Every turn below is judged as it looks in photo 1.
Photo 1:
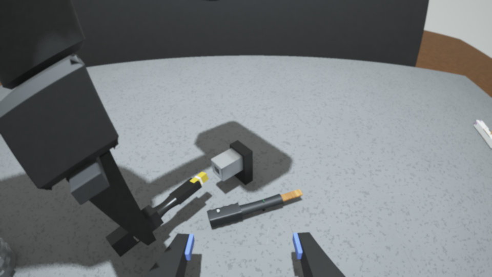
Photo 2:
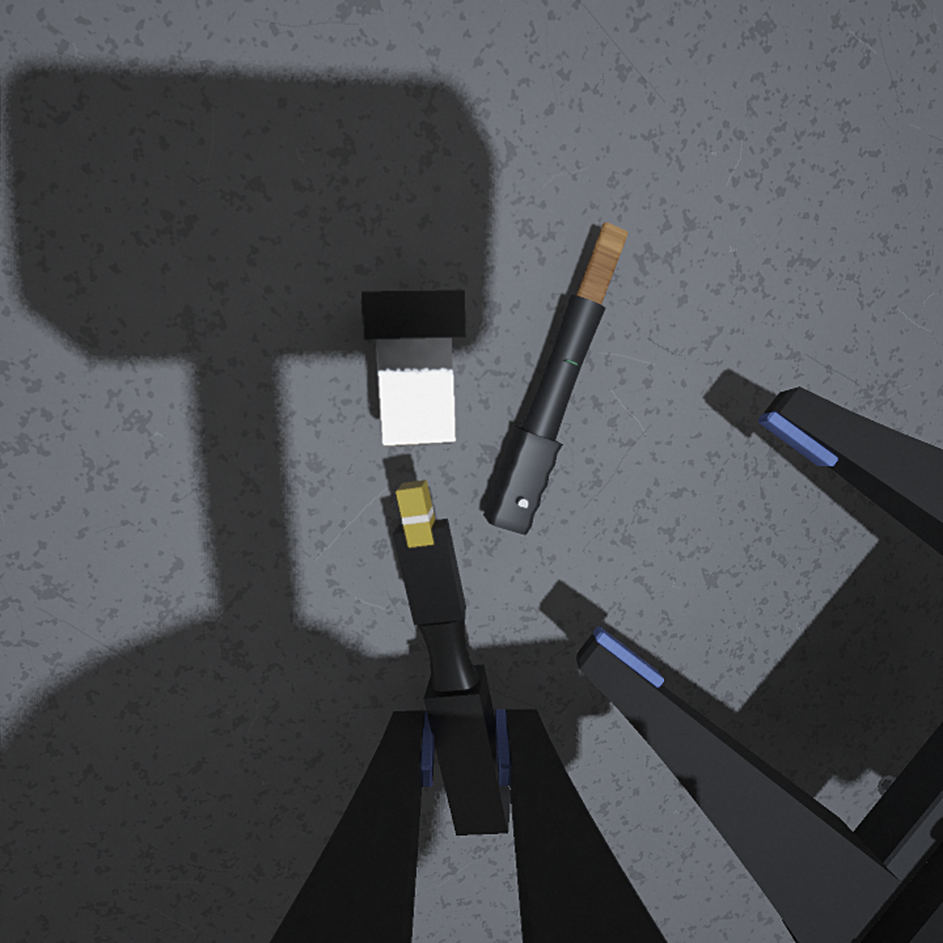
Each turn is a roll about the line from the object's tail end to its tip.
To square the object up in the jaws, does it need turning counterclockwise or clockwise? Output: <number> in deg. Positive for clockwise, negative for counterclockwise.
8
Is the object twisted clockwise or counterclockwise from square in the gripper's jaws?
counterclockwise
